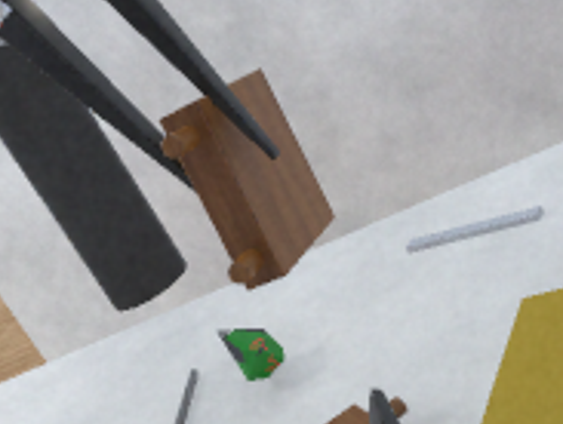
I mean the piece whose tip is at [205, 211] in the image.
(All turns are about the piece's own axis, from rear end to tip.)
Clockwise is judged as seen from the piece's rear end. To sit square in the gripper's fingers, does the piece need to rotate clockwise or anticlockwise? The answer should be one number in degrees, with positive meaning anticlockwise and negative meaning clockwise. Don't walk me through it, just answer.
-20

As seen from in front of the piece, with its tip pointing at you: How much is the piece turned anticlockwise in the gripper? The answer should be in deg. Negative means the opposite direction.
-20

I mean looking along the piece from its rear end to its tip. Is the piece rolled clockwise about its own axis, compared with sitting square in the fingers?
no

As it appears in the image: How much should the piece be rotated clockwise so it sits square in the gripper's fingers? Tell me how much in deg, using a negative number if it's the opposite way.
-20
